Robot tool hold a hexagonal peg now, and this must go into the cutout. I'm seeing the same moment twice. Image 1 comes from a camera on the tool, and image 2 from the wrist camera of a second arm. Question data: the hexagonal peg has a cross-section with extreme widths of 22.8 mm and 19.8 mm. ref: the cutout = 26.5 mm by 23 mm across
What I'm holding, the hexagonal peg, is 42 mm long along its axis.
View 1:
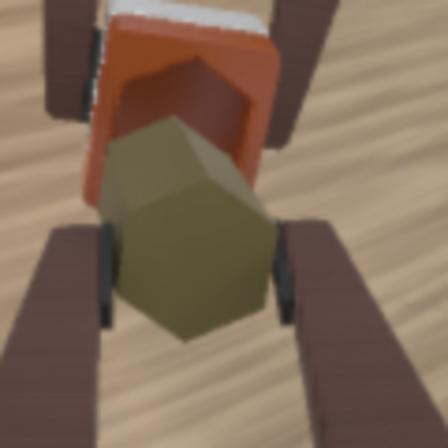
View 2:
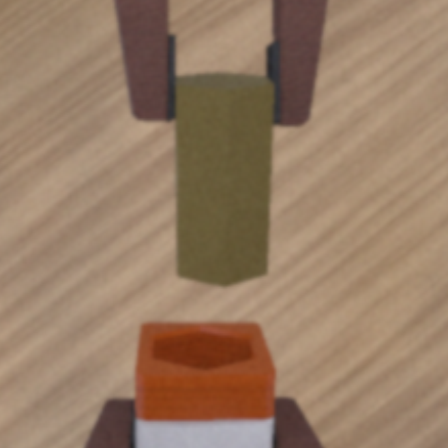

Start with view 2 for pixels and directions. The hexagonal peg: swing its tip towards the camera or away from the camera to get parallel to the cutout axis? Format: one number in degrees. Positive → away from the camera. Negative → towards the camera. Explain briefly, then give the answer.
If it were straight, the hexagonal peg would be seen about 76° from end-on
It's seen about 66° from end-on
Its back end leans 76 - 66 = 10° towards the camera, so its tip points away from the camera
=> -10
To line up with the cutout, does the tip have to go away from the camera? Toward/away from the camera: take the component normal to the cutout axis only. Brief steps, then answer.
View 2: tip at [220, 265], cutout at [202, 346]
View 1: tip at [163, 184], cutout at [180, 131]
Let g be the gap along the axis, d the offset away from view 2's camera, and s the offset to the right in view 2
s ≈ 3.7 mm
In view 2 it looks 18.2 mm out along the axis: 0.93 g + 0.36 d = 18.2
In view 1 it looks 7.7 mm out along the axis: 0.37 g + 0.84 d - 0.4 s = 7.7
Solving: g = 18.5 mm, d = 2.8 mm
=> no
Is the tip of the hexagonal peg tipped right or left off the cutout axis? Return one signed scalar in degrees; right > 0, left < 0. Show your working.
Tip at [220, 265]
30 mm back along its center line: [222, 135]
If it were straight, that would be at [222, 132]
The difference has a component of 0.1 px left
At about 4.65 px/mm, that's 0.1 / 4.65 = 0.0 mm
Its back end leans asin(0.0 / 30) = 0° that way
=> 0
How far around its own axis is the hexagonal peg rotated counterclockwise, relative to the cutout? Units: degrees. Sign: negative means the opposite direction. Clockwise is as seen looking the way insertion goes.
+1
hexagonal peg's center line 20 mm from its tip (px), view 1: [177, 217]
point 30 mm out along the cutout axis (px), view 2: [204, 217]
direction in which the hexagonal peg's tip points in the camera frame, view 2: [0.01, 0.94, 0.34]
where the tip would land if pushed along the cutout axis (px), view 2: [219, 341]
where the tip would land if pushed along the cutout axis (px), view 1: [156, 142]
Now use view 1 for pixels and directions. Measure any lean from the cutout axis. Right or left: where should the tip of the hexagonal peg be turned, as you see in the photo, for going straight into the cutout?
right
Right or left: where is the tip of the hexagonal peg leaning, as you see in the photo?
left
